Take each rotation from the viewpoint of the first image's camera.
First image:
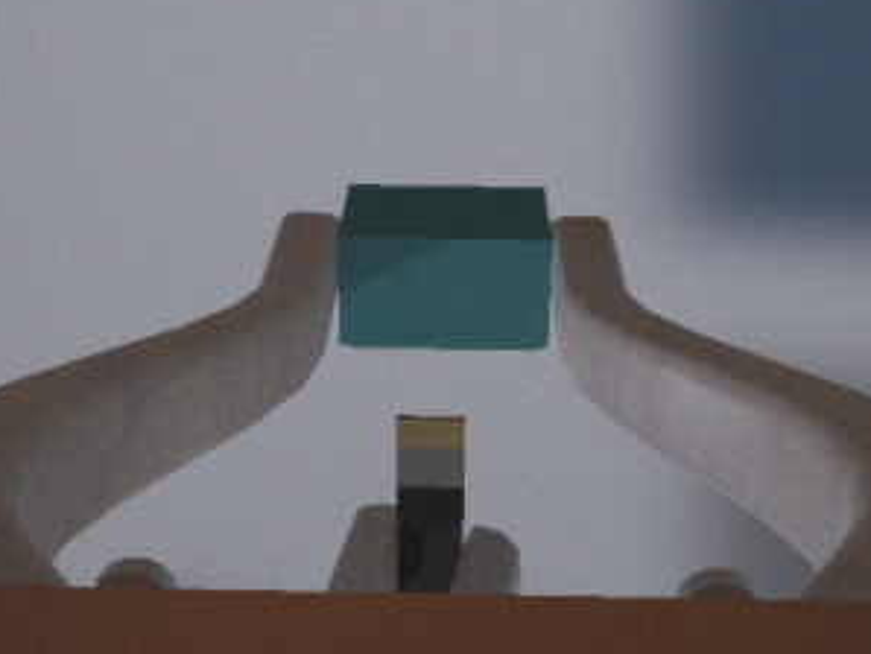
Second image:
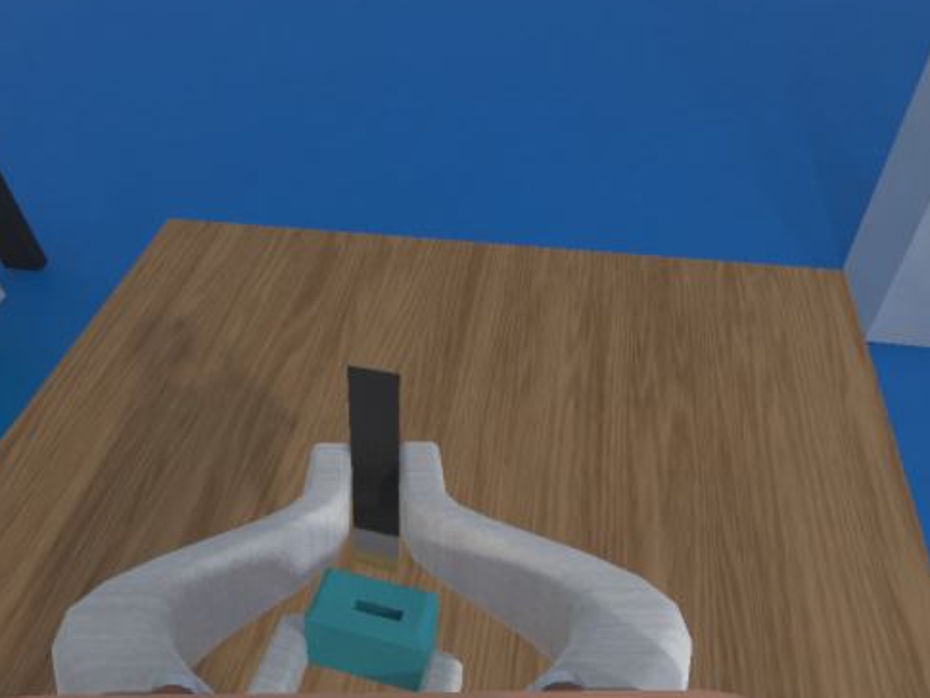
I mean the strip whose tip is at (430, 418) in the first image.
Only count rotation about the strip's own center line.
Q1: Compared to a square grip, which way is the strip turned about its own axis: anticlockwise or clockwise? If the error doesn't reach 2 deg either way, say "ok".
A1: Anticlockwise
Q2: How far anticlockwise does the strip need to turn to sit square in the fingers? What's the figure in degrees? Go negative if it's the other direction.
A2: -16
